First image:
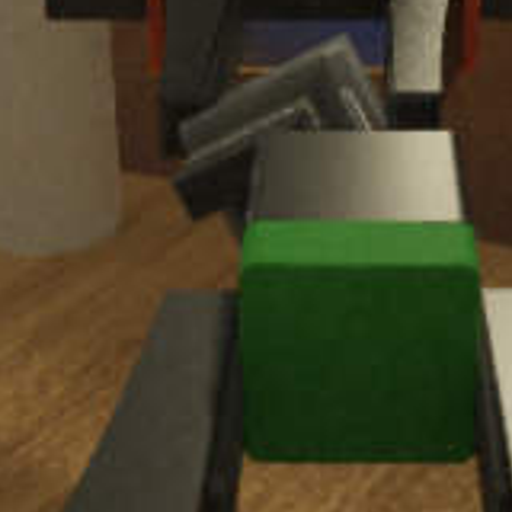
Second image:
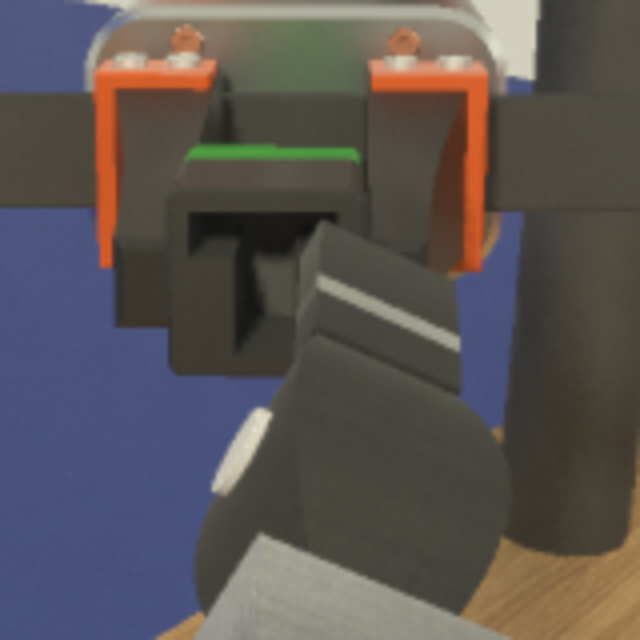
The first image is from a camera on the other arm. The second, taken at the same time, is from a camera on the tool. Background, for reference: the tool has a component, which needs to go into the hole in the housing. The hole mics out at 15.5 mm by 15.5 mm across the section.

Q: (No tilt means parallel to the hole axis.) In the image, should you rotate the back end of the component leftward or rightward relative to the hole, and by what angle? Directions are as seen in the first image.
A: Leftward, 2°
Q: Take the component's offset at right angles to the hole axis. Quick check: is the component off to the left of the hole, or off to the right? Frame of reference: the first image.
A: It's off to the left.
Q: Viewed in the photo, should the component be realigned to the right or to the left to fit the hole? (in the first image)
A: Right
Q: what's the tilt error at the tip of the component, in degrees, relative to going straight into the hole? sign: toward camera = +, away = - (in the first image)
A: +17°
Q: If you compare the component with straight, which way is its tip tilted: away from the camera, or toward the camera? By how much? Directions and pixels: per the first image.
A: Toward the camera, 17 degrees
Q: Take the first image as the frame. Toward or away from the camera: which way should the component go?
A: Toward the camera
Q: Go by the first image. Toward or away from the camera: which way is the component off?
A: Away from the camera
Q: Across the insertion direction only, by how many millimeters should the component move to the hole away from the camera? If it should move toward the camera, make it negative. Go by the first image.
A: -1.8 mm
